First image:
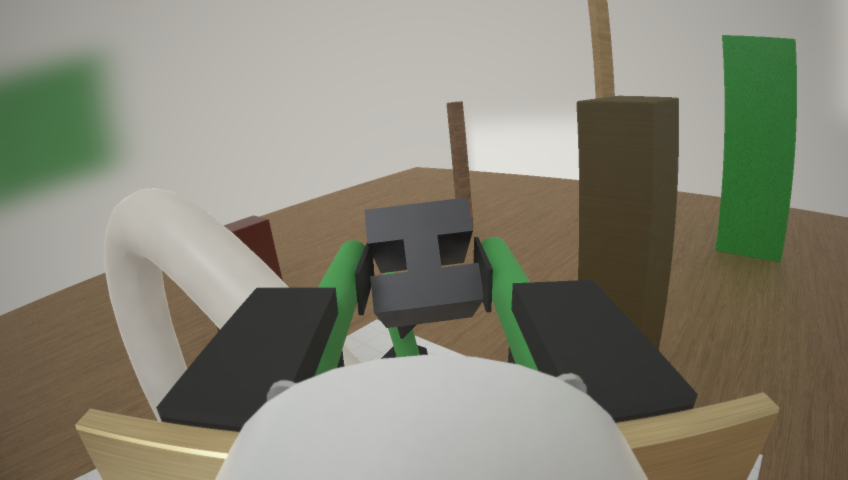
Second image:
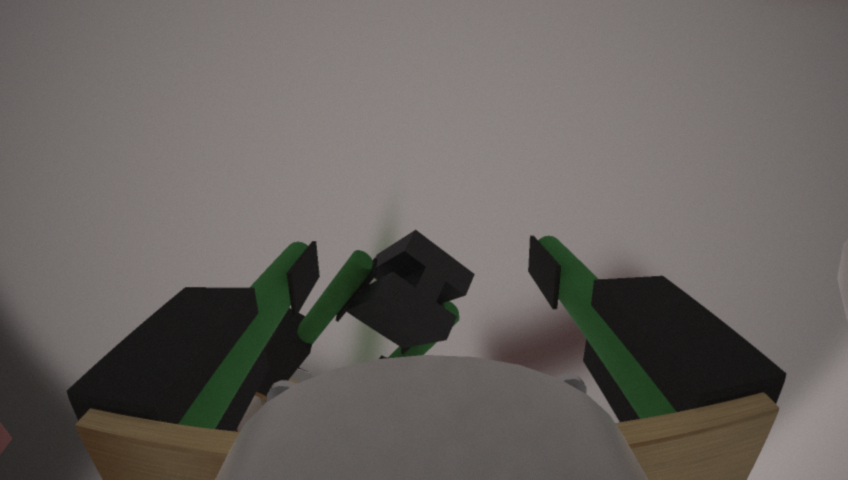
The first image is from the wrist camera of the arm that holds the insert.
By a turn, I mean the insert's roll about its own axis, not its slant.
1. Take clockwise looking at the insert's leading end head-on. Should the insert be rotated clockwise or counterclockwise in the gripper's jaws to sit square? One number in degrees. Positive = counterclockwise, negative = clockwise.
5.8
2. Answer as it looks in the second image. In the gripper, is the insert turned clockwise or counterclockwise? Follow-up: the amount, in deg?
5.8° clockwise
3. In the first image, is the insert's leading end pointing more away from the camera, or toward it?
Away
